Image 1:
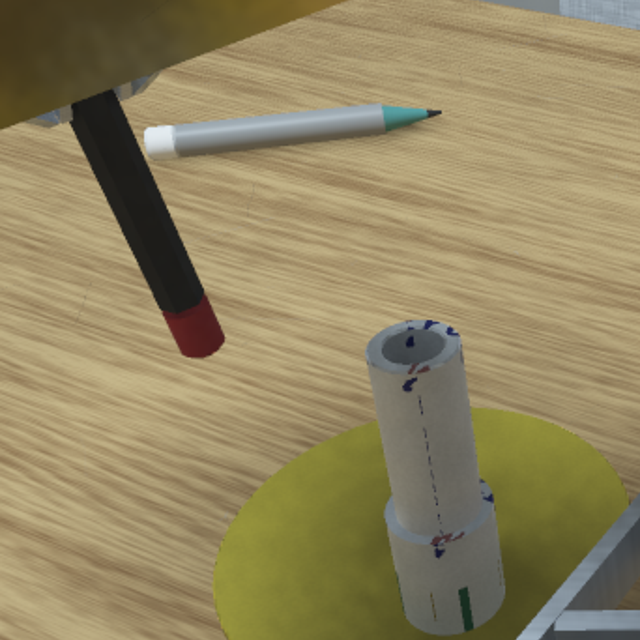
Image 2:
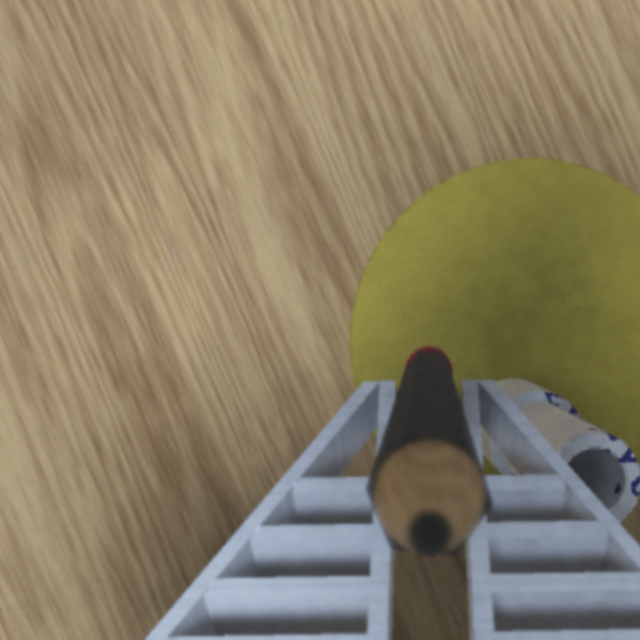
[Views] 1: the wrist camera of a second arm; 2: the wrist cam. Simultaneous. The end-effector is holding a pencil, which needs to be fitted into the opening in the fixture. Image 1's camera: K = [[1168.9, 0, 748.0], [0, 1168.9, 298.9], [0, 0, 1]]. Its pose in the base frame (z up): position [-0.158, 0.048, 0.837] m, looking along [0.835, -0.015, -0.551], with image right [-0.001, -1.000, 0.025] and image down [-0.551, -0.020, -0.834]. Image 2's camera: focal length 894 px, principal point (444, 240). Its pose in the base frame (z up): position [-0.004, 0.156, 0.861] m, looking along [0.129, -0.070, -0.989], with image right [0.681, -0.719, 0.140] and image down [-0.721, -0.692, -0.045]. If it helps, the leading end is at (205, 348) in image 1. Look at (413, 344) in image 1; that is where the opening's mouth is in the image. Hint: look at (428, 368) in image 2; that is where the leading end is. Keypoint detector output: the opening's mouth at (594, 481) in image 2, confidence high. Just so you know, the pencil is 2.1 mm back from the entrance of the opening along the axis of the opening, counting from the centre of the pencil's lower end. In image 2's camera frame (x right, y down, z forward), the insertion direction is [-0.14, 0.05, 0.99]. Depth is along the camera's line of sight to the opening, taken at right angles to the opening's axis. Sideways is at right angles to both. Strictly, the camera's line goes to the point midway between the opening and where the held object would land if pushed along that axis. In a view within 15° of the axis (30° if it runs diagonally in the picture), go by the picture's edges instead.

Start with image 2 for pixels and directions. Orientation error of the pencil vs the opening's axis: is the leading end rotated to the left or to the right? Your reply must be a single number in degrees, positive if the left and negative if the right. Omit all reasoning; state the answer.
-7.0
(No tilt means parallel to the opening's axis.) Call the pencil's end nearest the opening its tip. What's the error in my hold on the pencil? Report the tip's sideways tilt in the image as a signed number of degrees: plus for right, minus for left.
7.0°
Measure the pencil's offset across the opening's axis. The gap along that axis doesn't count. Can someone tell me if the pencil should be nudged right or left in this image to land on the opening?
It should be nudged right.
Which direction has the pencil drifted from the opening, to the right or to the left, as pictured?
It has drifted to the left.
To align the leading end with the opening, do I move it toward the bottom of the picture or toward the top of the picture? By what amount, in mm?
18.7 mm down
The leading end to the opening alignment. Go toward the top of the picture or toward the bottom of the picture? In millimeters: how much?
18.7 mm down
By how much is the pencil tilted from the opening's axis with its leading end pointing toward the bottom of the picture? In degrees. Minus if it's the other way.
1.0
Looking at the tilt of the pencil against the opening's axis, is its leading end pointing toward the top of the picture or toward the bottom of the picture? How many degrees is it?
1.0° down
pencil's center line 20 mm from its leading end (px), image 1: (158, 249)
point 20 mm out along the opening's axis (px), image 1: (396, 243)
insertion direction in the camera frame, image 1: [-0.03, 0.83, 0.55]
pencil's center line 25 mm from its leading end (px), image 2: (428, 383)
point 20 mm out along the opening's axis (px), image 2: (639, 513)
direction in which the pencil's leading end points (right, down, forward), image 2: [-0.02, 0.06, 1.00]
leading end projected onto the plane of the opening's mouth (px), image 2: (426, 366)
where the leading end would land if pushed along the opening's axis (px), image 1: (207, 358)
